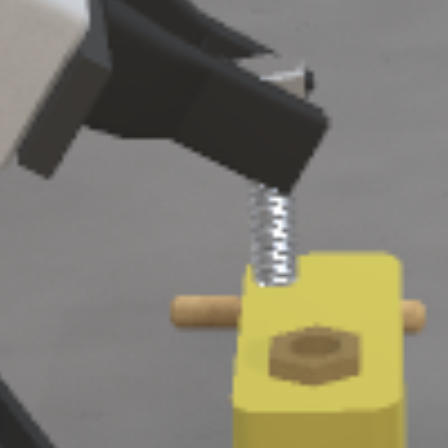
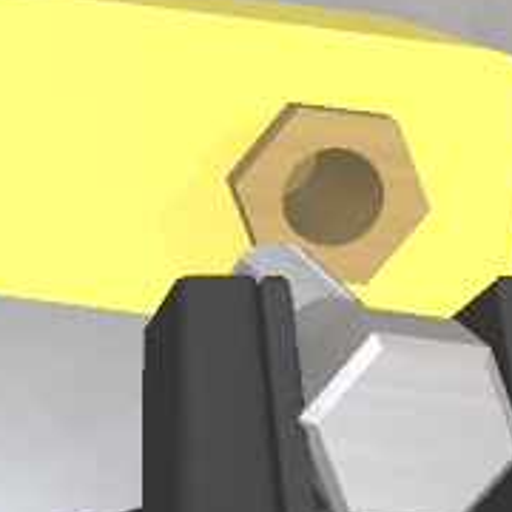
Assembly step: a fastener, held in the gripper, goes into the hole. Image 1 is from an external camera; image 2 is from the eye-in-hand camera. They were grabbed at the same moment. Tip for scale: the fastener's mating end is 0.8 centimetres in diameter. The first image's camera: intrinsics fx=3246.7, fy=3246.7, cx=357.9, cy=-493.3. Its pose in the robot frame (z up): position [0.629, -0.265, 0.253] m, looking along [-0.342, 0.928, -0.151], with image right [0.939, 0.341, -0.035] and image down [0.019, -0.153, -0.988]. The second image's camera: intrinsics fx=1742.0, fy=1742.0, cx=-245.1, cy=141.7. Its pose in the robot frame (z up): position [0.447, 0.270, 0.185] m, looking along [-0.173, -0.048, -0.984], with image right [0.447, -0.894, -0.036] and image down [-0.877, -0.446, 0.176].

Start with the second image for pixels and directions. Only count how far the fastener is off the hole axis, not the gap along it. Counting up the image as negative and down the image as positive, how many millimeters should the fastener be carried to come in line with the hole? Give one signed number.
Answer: -5.6 mm
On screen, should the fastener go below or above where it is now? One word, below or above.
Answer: above
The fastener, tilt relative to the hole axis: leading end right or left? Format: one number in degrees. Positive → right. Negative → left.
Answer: 1
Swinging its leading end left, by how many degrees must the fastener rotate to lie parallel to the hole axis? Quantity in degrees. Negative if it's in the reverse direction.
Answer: 1
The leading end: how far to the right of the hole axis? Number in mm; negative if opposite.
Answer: -7.2
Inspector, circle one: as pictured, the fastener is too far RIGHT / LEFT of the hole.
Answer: Left
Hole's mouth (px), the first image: (314, 345)
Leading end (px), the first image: (275, 279)
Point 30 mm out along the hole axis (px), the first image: (308, 174)
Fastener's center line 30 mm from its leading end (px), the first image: (268, 108)
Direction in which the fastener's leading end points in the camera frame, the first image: [0.04, 0.99, 0.13]
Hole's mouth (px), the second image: (333, 197)
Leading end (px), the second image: (274, 285)
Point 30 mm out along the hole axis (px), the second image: (455, 285)
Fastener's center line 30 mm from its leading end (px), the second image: (381, 400)
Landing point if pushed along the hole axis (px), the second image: (247, 258)
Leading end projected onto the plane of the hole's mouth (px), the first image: (277, 331)
